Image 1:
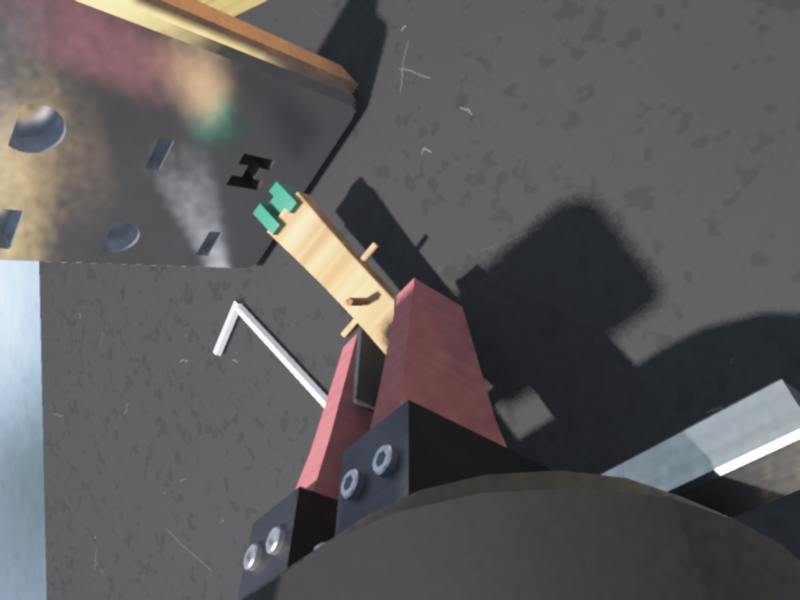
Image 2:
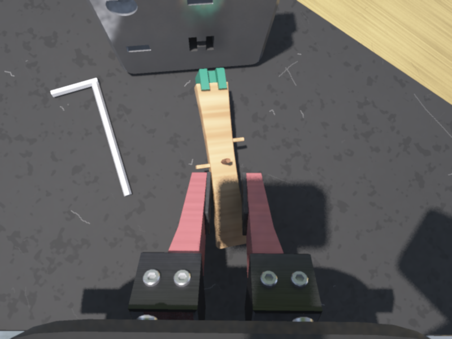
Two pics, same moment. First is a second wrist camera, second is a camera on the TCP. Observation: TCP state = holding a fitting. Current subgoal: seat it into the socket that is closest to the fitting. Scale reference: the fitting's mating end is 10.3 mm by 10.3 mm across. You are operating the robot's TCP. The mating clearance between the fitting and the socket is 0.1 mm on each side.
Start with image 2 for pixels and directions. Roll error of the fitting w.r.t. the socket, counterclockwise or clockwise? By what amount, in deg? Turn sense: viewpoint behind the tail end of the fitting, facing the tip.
clockwise, 10.2 degrees

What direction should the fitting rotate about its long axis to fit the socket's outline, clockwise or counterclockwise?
counterclockwise

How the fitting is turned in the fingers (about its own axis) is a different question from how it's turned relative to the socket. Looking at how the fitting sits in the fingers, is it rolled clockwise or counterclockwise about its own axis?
clockwise

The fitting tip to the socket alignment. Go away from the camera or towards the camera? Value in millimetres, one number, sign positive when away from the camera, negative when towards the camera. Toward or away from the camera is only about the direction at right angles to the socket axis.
0.4

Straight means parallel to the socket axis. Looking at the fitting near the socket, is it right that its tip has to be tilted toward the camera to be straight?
No

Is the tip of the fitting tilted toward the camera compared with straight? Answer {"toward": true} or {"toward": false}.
{"toward": true}

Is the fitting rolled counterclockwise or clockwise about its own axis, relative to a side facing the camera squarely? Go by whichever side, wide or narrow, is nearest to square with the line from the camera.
clockwise

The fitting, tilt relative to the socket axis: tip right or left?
left

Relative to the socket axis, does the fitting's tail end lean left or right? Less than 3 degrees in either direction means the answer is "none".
none
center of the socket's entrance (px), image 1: (251,172)
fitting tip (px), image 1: (276,200)
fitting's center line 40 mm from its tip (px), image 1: (377,309)
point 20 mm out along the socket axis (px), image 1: (286,223)
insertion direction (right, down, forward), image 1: [-0.55, -0.73, 0.40]
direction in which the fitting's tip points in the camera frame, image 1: [-0.66, -0.69, 0.28]
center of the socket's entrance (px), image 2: (201,43)
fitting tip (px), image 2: (209,72)
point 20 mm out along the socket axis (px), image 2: (206,88)
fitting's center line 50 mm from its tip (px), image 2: (225,192)
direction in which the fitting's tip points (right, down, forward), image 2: [-0.14, -0.99, 0.01]
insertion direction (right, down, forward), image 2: [-0.11, -0.98, 0.17]
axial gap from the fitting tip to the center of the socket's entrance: 13.3 mm
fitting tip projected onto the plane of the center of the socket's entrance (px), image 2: (205,42)
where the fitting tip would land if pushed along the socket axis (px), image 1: (252,166)

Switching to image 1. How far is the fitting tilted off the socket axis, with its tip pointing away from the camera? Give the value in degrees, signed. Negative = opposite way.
-6.4

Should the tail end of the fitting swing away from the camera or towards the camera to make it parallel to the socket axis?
towards
